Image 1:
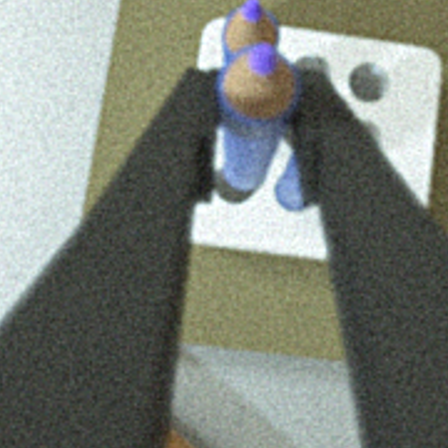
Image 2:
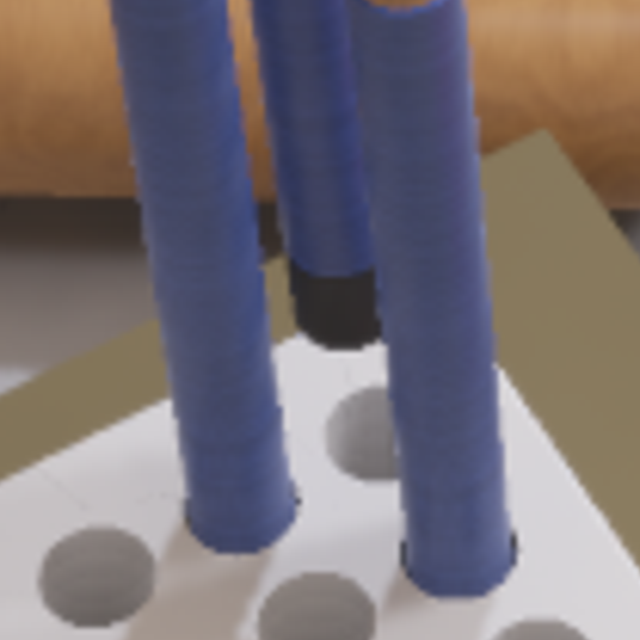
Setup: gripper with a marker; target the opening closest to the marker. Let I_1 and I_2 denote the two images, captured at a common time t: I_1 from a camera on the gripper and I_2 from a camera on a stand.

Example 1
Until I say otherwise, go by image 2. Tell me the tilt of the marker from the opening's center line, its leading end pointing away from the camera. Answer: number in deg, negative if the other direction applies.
-1
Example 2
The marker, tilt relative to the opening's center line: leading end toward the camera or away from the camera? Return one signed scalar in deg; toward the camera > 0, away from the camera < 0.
1
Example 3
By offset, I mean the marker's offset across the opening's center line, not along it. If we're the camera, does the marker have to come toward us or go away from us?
away from us
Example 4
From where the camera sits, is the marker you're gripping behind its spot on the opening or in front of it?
In front
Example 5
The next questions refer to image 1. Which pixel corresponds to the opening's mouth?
(235, 182)
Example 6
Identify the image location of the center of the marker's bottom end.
(245, 172)
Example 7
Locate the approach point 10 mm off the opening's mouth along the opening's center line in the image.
(235, 178)
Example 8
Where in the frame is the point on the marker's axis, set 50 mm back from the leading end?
(249, 147)
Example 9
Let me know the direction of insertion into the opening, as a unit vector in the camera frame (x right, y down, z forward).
[-0.13, 0.20, 0.97]
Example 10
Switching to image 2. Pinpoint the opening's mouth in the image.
(381, 433)
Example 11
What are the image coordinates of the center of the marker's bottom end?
(348, 313)
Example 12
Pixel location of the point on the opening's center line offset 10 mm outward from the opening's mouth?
(375, 379)
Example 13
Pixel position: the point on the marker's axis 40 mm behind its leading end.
(315, 71)
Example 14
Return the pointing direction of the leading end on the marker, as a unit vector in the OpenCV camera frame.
[0.04, 0.70, 0.71]
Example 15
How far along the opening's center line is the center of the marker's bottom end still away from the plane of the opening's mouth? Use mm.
24.0 mm
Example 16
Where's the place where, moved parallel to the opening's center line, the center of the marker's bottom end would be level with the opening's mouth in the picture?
(363, 445)
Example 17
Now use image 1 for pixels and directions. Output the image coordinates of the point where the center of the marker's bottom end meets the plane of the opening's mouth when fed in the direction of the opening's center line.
(244, 183)
